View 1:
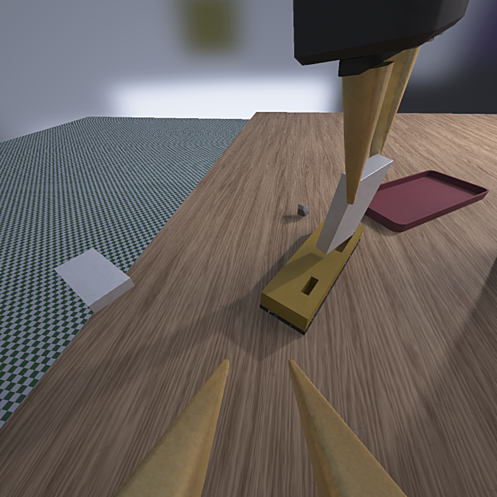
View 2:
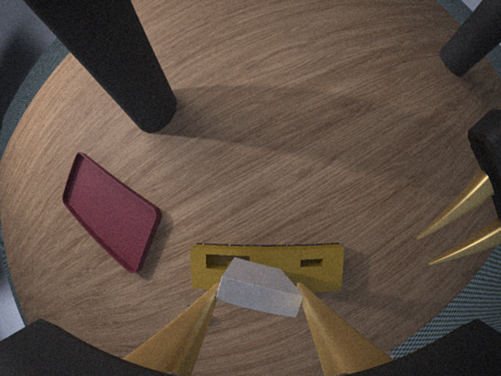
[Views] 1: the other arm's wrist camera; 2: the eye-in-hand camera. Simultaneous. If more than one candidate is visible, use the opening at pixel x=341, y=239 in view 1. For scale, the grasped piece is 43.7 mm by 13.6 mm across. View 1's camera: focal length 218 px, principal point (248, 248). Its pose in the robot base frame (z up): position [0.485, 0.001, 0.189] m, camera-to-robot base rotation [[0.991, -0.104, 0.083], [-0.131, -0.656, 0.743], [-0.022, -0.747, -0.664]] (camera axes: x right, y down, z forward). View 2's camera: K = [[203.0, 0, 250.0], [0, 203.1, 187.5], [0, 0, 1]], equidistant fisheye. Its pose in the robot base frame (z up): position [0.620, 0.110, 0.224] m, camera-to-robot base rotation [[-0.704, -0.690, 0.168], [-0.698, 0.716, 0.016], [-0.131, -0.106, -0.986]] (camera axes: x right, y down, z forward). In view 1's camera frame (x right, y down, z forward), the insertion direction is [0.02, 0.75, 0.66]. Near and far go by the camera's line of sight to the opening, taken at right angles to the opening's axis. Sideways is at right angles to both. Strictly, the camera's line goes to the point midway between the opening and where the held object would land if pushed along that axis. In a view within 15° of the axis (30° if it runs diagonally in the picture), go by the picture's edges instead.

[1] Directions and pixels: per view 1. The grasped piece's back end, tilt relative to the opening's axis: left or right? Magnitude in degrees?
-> 5° right

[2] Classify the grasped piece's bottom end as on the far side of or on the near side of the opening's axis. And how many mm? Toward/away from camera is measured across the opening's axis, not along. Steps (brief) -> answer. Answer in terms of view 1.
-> View 1: leading end at (334, 240), opening at (341, 239)
View 2: leading end at (255, 270), opening at (227, 262)
Let g be the gap along the axis, d the offset away from view 1's camera, and s the offset to the right in view 1
s ≈ -6.7 mm
In view 1 it looks -3.4 mm out along the axis: 0.81 g + 0.59 d + 0.01 s = -3.4
In view 2 it looks 23.7 mm across the axis (right is positive): -0.6 d - 0.8 s = 23.7
Solving: g = 18.1 mm, d = -30.6 mm
Answer: 30.6 mm to the near side

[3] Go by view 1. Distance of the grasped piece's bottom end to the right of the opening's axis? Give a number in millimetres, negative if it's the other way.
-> -6.7

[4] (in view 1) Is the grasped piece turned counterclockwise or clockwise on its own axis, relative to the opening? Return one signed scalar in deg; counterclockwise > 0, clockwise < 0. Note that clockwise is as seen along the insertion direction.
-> -15

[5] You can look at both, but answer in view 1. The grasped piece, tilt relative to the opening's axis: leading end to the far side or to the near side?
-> Far side

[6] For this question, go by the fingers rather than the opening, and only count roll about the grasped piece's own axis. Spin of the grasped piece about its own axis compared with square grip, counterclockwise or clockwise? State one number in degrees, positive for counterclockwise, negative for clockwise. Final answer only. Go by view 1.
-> -15
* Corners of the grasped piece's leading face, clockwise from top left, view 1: (315, 246), (342, 227), (353, 234), (325, 255)
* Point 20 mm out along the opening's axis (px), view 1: (346, 225)
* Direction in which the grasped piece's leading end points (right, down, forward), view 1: [0.01, 0.62, 0.78]
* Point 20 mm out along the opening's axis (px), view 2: (222, 267)
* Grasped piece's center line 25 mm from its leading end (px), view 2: (256, 275)
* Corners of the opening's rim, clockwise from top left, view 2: (205, 253), (249, 255), (249, 271), (206, 268)
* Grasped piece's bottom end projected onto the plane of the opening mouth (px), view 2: (257, 265)
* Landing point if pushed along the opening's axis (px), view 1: (330, 253)
